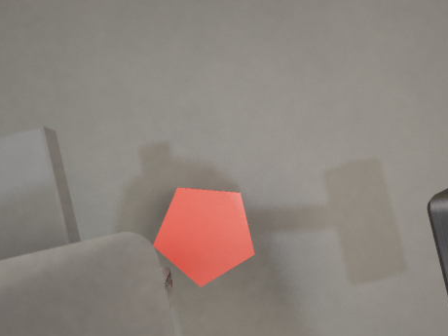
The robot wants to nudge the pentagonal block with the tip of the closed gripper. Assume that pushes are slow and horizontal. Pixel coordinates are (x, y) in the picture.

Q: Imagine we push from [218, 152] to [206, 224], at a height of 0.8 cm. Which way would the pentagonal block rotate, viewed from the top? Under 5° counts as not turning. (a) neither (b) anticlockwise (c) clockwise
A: a
